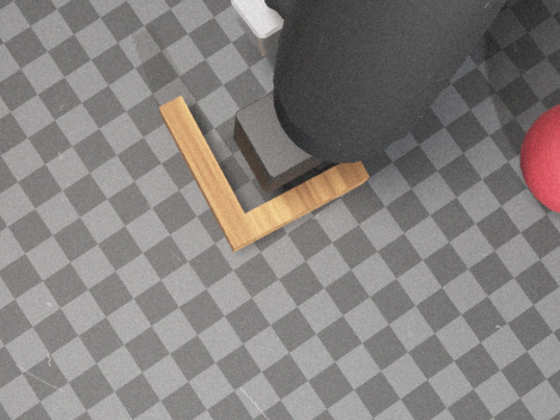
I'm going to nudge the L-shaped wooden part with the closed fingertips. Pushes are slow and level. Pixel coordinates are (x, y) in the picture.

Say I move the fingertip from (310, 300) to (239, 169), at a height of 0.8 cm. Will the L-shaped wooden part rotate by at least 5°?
No
